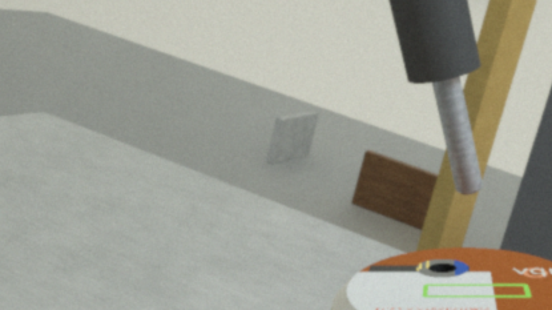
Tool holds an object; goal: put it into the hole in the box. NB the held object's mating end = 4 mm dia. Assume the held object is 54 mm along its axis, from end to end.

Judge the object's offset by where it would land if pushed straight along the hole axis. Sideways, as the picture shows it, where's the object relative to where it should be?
Too far right
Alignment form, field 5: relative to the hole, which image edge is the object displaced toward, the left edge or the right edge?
Right edge
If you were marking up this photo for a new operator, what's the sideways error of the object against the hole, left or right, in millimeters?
Right, 4.1 mm
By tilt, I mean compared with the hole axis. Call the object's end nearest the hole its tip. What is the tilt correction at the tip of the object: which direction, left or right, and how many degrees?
Left, 12°
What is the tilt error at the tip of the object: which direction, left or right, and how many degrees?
Right, 12°
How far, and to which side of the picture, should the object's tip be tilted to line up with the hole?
12° to the left
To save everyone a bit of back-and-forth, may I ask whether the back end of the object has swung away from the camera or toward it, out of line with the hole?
Toward
